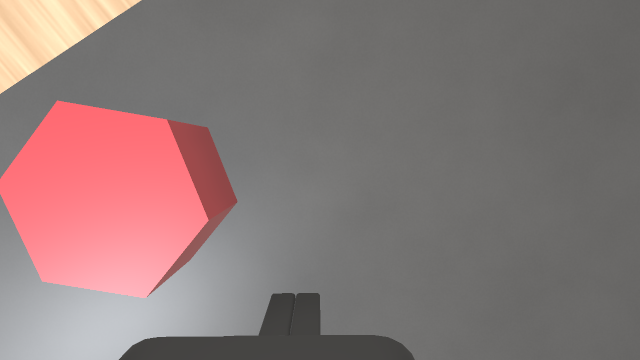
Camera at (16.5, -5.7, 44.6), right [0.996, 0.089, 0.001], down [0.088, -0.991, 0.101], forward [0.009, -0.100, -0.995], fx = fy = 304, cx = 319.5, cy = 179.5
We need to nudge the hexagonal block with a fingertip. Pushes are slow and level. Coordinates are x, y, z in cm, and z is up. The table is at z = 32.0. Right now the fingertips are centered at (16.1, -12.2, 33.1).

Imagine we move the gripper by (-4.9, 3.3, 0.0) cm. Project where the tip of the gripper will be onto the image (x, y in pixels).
(176, 219)

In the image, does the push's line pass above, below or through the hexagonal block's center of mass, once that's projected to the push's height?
Through it

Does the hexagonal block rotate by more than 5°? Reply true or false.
false
